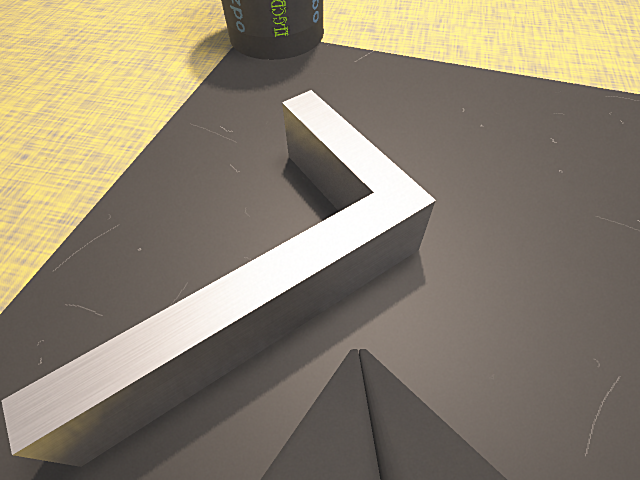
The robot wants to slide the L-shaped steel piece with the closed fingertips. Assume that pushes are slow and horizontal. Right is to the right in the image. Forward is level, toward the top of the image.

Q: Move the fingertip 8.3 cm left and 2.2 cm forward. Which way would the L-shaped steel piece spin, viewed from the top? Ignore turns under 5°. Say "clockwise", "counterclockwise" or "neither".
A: clockwise

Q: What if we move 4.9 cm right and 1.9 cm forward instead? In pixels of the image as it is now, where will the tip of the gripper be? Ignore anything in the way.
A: (486, 302)

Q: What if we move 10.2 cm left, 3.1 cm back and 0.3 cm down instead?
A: (38, 458)

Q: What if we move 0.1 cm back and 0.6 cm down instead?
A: (357, 361)

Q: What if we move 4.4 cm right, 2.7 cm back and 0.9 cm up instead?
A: (519, 434)

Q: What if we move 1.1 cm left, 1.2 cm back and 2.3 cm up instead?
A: (325, 370)

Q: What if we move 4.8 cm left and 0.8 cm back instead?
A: (218, 379)
